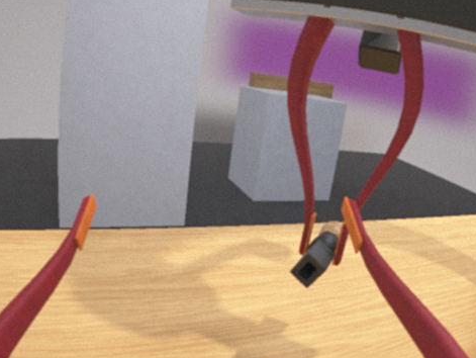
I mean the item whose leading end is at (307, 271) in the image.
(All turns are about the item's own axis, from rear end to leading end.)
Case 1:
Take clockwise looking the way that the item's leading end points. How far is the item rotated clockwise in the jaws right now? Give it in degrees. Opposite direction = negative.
-28.9
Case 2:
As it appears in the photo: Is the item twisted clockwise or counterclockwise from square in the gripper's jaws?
Clockwise
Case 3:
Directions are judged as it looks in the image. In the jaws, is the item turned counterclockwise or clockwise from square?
Clockwise
